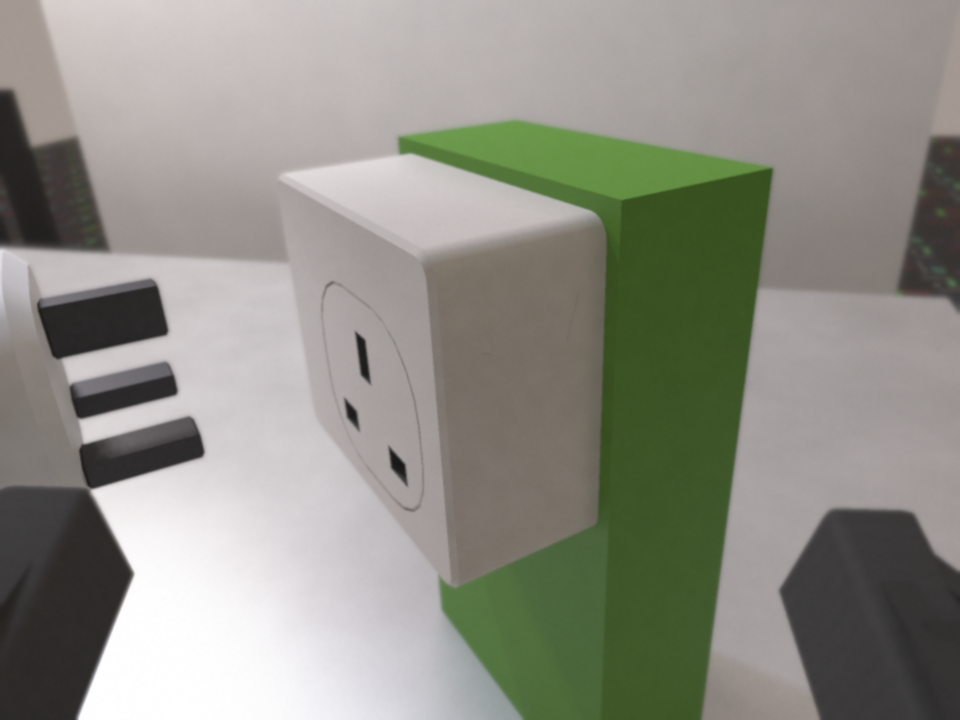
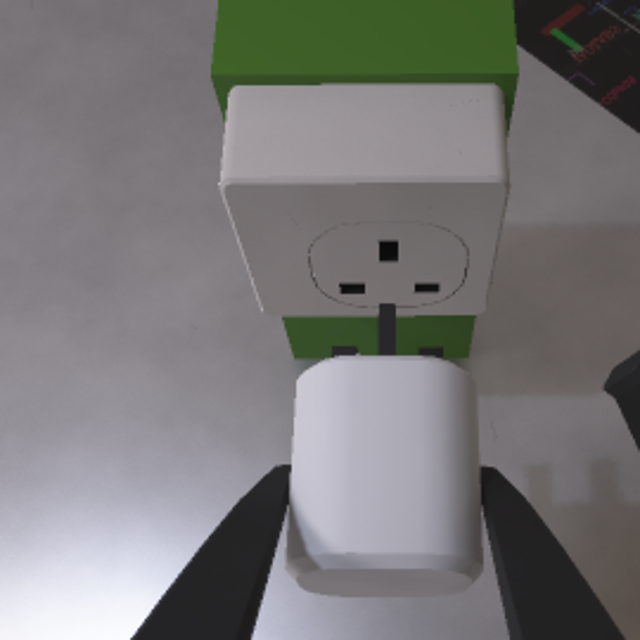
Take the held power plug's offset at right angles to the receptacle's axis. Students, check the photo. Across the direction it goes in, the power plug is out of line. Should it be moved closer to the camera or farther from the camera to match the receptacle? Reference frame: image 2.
Farther
